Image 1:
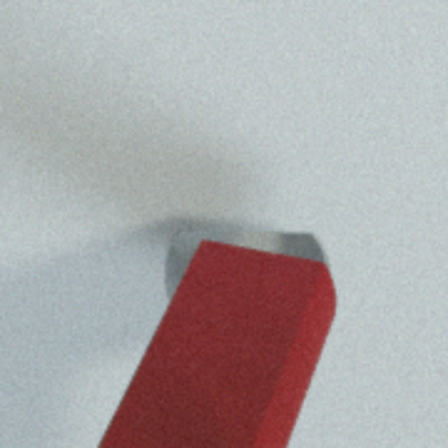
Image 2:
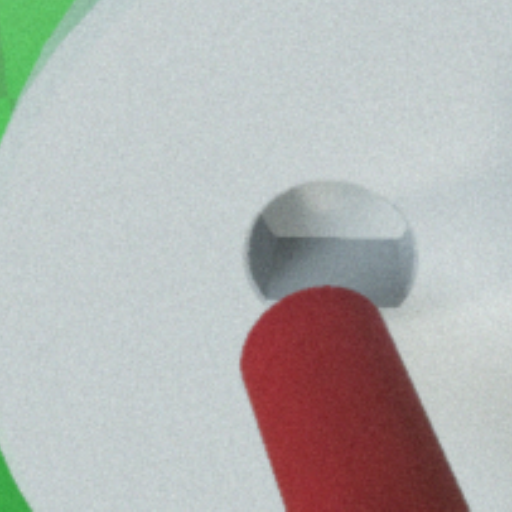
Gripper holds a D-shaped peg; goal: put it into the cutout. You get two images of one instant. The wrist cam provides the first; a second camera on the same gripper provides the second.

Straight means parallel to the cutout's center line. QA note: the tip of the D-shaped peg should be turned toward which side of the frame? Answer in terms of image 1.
Left

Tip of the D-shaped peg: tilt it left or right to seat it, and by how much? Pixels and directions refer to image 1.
Left by 17°

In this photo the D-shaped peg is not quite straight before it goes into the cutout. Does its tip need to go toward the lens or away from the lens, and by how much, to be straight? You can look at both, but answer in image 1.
Toward the lens, 3°

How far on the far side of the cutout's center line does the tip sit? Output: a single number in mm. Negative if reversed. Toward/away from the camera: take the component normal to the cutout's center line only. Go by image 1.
-4.2

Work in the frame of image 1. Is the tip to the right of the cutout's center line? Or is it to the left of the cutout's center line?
right

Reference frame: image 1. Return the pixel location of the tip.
[262, 288]

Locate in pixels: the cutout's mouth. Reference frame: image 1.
[245, 278]

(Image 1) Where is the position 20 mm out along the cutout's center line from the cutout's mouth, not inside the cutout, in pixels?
[258, 426]

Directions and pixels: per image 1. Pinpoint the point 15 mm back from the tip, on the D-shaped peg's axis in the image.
[217, 392]

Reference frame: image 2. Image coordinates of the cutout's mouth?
[330, 257]

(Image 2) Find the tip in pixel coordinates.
[314, 352]

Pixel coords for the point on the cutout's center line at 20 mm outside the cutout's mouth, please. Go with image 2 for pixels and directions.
[316, 399]

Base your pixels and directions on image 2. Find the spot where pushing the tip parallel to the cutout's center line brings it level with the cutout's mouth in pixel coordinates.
[320, 300]

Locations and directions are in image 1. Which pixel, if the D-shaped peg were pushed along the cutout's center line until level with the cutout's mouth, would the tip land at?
[257, 237]

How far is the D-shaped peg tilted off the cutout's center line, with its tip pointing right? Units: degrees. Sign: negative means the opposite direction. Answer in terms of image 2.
-17

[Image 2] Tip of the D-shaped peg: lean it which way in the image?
Right
